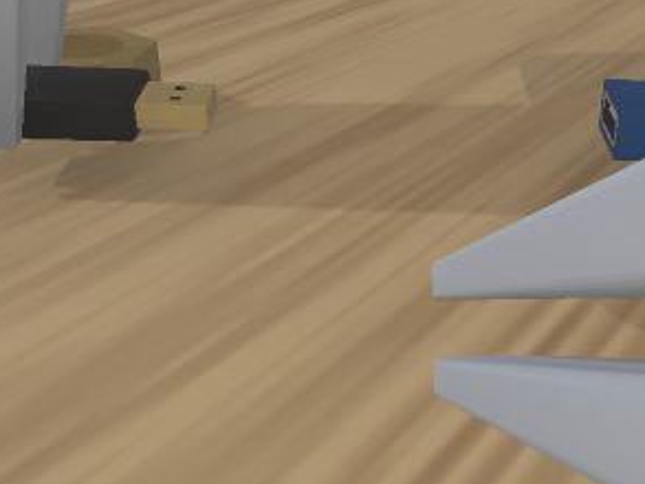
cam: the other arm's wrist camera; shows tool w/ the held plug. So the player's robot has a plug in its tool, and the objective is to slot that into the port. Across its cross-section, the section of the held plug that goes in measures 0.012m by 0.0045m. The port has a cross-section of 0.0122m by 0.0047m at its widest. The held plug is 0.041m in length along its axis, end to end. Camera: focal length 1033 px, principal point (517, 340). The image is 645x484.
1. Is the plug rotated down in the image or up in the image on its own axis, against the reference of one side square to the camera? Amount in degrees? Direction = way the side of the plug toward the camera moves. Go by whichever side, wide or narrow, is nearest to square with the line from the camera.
down, 20.0°
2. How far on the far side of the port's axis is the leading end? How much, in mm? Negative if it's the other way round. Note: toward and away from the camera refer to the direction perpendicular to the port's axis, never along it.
0.0
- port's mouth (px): (609, 118)
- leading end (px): (212, 106)
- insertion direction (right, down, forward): [0.99, 0.00, 0.12]
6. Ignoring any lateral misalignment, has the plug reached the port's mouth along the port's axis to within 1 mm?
no
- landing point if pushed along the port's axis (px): (609, 119)
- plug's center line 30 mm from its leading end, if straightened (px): (34, 101)
